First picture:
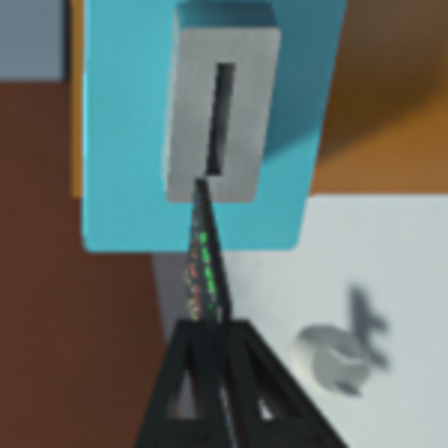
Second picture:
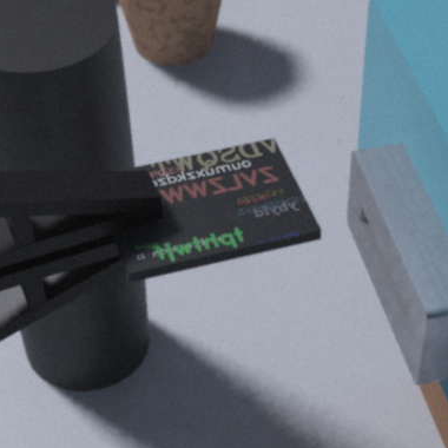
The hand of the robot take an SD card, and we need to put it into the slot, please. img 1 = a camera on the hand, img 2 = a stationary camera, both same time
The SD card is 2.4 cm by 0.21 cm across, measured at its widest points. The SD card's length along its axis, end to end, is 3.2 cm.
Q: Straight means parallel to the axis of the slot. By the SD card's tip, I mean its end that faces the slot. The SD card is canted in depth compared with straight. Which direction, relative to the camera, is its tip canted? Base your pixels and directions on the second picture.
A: Away from the camera
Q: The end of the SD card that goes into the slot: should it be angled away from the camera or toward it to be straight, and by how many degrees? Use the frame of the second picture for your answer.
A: Toward the camera, 3°
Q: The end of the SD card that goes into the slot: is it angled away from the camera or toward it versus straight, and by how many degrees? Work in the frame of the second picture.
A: Away from the camera, 3°
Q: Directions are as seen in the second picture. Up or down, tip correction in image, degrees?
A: Down 3°
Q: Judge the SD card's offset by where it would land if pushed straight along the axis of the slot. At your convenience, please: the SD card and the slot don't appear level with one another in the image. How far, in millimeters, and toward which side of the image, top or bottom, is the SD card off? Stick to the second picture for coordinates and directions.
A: Toward the top, 15.0 mm
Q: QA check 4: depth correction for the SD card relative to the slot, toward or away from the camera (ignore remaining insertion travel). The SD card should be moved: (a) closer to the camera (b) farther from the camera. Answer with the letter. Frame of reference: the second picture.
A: a
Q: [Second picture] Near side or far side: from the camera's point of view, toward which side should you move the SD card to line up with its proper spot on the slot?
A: Near side
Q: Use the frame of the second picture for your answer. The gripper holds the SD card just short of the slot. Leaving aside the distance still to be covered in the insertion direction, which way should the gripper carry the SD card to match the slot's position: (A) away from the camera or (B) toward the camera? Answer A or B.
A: B
